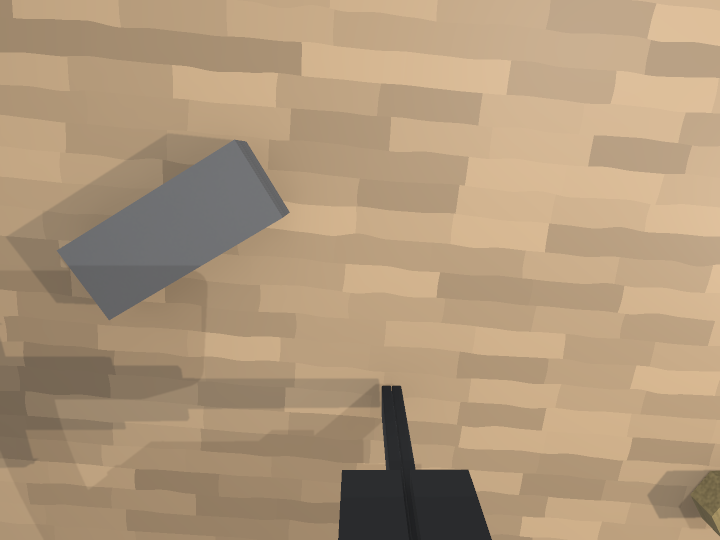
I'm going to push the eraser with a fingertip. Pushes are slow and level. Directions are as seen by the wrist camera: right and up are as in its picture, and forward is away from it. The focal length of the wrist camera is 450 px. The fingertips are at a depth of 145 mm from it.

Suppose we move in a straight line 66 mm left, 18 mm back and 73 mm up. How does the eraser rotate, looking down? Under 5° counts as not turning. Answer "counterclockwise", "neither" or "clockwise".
counterclockwise

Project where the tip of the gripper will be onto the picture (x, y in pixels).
(160, 159)
